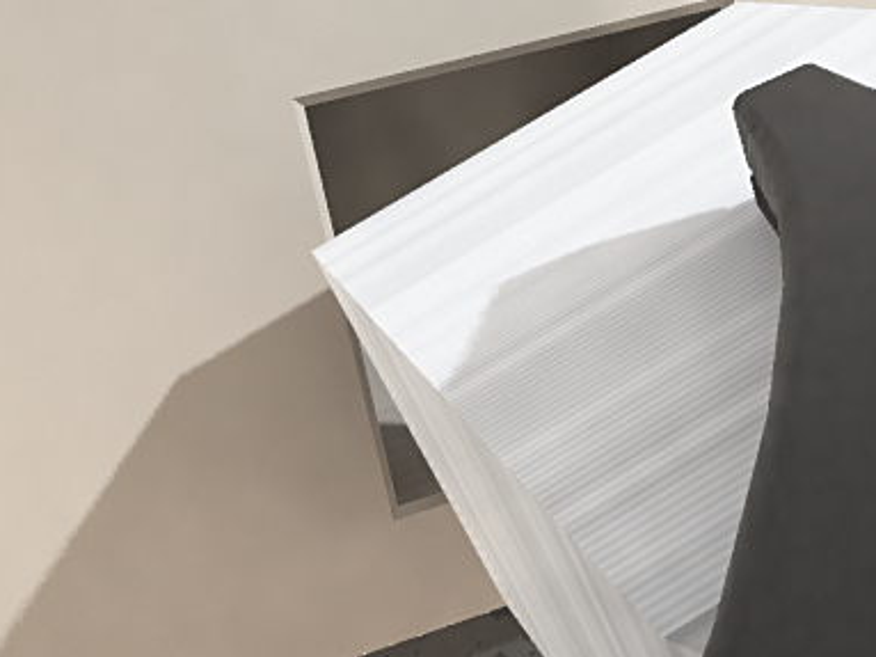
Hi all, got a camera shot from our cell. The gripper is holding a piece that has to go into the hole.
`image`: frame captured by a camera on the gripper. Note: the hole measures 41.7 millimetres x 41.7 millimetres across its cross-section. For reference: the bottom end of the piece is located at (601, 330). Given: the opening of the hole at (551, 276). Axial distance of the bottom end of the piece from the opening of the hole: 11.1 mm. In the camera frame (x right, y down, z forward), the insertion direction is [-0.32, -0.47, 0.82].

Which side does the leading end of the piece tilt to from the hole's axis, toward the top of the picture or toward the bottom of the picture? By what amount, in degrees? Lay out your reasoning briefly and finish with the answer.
Leading end at (601, 330)
20 mm back along its center line: (712, 404)
If it were straight, that would be at (710, 404)
The difference has a component of 0.4 px toward the top of the picture
At about 11.96 px/mm, that's 0.4 / 11.96 = 0.0 mm
Its rear end leans asin(0.0 / 20) = 0° that way
Answer: 0 degrees
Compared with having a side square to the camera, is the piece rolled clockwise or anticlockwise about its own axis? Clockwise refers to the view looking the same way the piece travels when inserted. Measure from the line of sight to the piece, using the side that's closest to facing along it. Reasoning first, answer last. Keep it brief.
Across its leading end, its midline runs from (426, 435) to (774, 227)
Square to the camera, that would run from (490, 498) to (724, 145)
So it's rolled about 30° clockwise
Answer: Clockwise
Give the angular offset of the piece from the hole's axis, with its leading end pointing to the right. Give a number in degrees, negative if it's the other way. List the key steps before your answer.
Leading end at (601, 330)
20 mm back along its center line: (712, 404)
If it were straight, that would be at (710, 404)
The difference has a component of 2.0 px to the right
At about 11.23 px/mm, that's 2.0 / 11.23 = 0.2 mm
Its rear end leans asin(0.2 / 20) = 1° that way, so its leading end points to the left
Answer: -1
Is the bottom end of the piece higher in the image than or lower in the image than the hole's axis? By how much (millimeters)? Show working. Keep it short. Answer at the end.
Leading end at (601, 330), hole at (551, 276)
Gap along the axis ≈ 11.1 mm
Pushed straight in, it lands at (555, 298)
Its miss has a component of 23.4 px toward the bottom of the picture
Scale that way ≈ 9.65 px/mm
Offset = 23.4 / 9.65 = 2.4 mm
Answer: 2.4 mm lower
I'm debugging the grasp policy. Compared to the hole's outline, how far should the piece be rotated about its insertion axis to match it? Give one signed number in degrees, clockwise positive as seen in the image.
15°
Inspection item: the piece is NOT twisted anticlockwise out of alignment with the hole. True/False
False
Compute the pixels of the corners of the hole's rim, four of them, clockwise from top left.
(306, 108), (725, 7), (736, 402), (400, 510)
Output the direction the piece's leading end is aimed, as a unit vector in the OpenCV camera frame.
[-0.33, -0.47, 0.82]
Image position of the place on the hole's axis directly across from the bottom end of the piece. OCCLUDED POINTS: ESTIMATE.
(598, 305)
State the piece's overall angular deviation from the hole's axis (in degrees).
1
